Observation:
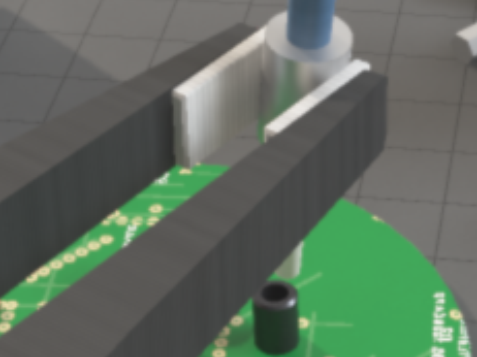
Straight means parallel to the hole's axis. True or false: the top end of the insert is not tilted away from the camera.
True

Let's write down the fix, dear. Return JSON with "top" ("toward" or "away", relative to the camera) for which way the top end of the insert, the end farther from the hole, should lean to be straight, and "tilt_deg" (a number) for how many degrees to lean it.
{"top": "away", "tilt_deg": 5}

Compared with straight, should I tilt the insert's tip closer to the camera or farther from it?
Closer to the camera.

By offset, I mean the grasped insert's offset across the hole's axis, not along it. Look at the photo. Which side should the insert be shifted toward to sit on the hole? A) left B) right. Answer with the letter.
A

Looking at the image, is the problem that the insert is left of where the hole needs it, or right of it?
It's right of it.

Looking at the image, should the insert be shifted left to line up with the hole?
Yes

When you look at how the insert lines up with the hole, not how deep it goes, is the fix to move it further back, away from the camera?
Yes

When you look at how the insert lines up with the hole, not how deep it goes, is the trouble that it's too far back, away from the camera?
No

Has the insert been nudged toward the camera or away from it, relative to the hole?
Toward it

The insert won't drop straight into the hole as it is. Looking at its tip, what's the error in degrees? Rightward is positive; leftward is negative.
-5°

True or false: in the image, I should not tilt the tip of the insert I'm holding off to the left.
True

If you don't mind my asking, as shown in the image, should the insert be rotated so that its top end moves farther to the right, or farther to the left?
Its top end should move 5° farther to the left.
